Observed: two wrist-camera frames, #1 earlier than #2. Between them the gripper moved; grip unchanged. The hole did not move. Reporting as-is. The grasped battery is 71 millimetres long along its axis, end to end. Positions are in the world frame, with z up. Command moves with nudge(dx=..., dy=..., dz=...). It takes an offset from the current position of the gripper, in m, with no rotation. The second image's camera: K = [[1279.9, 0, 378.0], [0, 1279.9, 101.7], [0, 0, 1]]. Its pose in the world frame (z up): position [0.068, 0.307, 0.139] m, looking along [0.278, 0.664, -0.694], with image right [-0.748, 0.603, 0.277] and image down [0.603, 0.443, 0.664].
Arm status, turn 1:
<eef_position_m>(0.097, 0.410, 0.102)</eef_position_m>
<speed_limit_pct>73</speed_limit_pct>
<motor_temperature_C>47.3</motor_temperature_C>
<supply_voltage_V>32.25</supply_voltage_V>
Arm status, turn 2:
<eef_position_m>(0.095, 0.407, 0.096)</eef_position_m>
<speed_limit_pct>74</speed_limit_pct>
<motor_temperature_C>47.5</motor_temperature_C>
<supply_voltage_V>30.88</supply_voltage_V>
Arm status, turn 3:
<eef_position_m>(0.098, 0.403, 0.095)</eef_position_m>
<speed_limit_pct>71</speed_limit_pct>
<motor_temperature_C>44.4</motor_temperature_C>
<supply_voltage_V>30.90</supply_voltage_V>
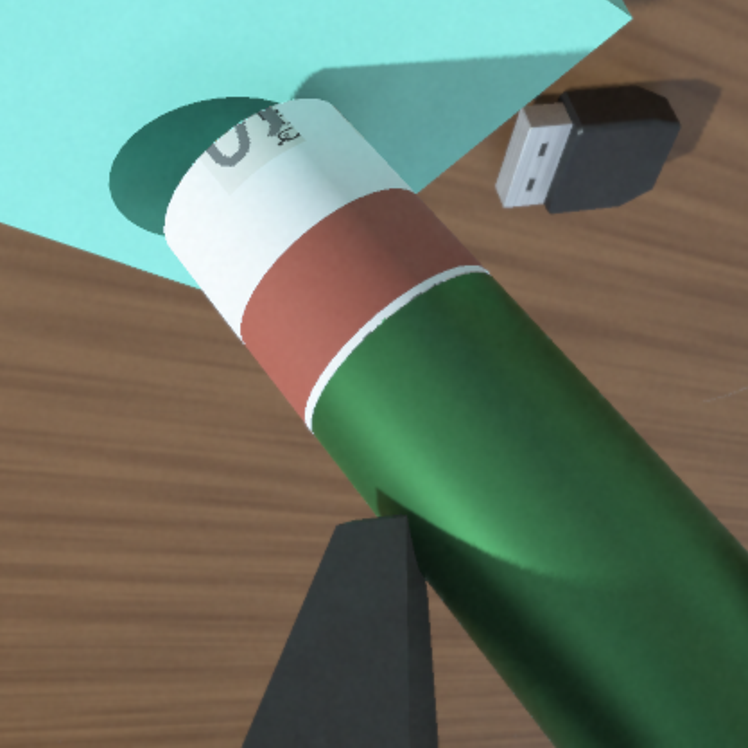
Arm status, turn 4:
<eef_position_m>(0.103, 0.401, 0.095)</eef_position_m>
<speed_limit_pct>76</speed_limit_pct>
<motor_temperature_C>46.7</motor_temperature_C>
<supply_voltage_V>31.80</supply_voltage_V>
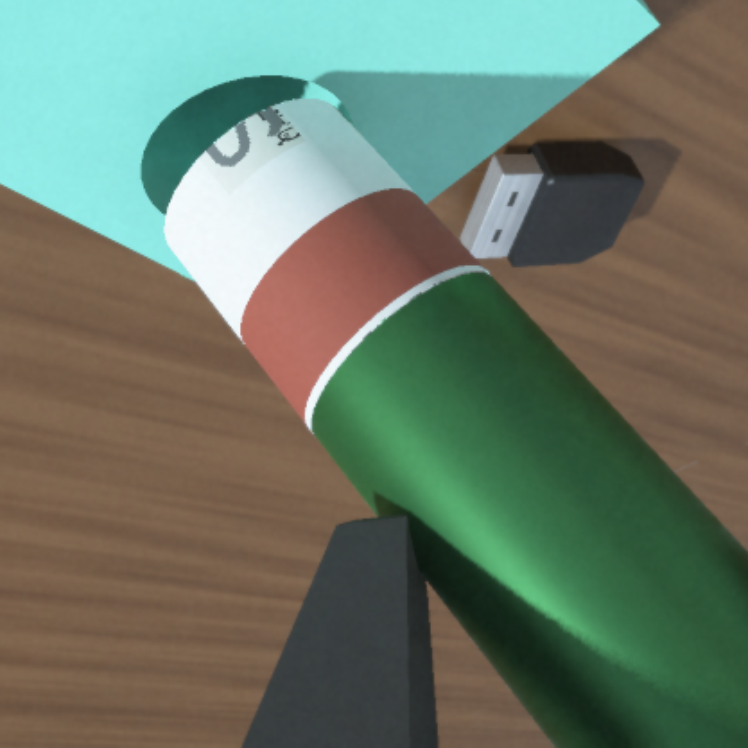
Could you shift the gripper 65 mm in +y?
nudge(dx=0.000, dy=0.065, dz=0.000)
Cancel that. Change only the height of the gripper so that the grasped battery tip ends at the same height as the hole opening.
nudge(dx=0.000, dy=0.000, dz=-0.004)
